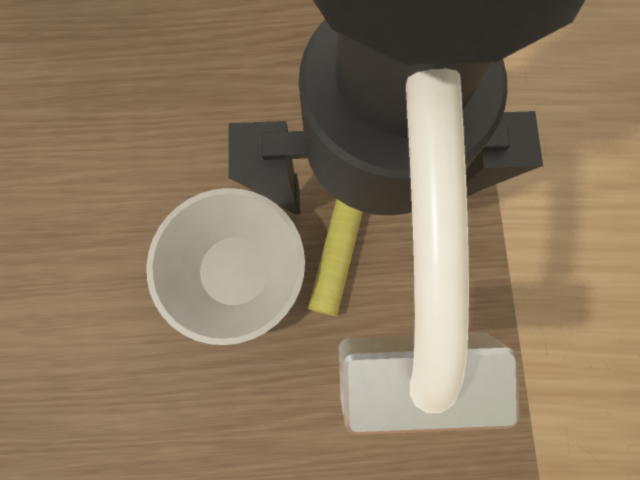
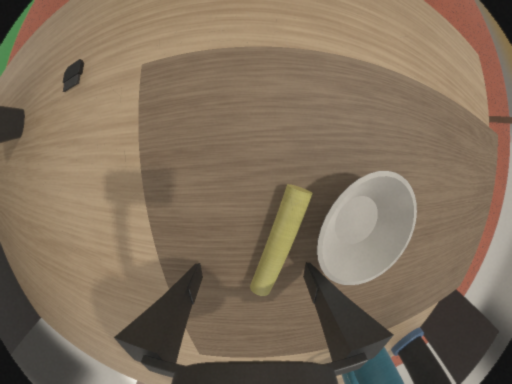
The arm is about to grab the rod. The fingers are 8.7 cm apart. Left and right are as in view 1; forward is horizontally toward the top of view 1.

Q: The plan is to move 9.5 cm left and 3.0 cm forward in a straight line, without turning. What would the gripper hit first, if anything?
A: The bowl
